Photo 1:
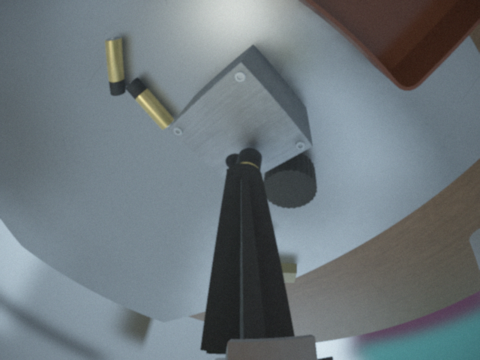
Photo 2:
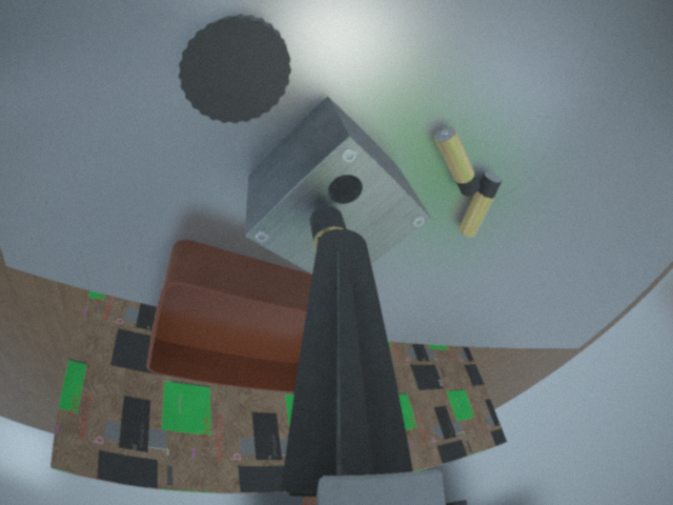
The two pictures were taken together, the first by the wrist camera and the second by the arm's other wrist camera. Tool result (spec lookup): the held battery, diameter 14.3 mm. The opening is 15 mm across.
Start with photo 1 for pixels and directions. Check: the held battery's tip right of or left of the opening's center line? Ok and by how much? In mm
Right, 7 mm
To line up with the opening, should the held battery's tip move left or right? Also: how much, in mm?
Left, 7 mm
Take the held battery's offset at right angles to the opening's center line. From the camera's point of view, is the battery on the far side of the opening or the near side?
The near side
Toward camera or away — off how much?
12 mm toward the camera.
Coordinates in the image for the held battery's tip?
x=250, y=157
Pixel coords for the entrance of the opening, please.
x=236, y=162
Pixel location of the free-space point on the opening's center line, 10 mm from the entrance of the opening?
x=233, y=173
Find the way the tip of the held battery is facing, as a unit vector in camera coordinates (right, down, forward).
[0.16, -0.68, 0.71]
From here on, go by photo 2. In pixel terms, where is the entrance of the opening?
x=345, y=189
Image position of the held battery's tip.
x=326, y=219
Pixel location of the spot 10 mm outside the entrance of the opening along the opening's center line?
x=350, y=203
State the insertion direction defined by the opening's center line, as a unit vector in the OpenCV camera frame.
[-0.18, -0.70, 0.69]
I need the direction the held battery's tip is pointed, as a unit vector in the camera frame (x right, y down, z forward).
[-0.18, -0.70, 0.69]
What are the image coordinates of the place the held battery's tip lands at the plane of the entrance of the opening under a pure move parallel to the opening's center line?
x=324, y=211
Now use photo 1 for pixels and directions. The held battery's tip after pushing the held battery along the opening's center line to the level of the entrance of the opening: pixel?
x=251, y=151
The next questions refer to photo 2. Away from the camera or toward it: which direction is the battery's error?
Away from the camera.
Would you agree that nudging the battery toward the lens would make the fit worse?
No
